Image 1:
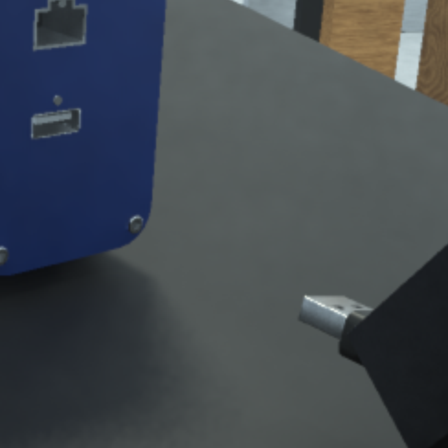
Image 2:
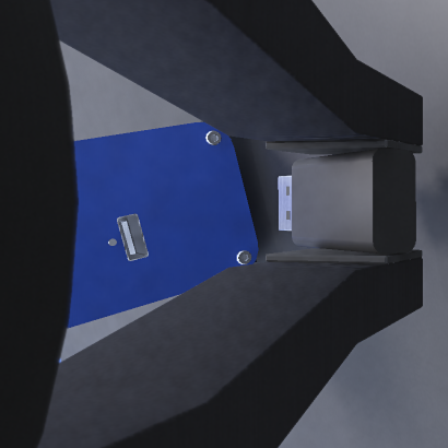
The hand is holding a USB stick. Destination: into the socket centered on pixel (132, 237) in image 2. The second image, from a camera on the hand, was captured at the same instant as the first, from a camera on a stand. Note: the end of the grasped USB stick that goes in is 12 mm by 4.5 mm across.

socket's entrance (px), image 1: x=56, y=123
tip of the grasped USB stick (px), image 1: x=321, y=307
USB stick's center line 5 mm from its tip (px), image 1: x=341, y=317
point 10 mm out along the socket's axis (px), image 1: x=84, y=135
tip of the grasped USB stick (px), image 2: x=288, y=203
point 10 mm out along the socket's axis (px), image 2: x=141, y=238
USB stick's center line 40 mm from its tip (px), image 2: x=374, y=201
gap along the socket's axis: 75.3 mm
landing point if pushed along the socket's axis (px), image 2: x=185, y=204
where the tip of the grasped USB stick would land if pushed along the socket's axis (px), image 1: x=74, y=187
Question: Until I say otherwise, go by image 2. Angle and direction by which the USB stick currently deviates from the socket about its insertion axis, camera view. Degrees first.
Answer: 14° clockwise
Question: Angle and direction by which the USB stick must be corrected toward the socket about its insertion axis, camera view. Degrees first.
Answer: 14° counterclockwise
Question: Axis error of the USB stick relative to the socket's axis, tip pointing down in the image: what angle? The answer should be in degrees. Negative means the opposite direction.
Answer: 0
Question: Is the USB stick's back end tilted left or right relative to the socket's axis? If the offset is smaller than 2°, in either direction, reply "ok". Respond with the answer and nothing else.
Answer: ok
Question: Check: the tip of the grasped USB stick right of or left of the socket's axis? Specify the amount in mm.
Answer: right, 13.9 mm
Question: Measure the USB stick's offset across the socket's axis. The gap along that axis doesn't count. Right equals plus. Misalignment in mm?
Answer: 13.9 mm
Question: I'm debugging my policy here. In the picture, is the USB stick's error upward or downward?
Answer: Upward
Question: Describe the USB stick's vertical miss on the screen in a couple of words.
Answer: Too far up
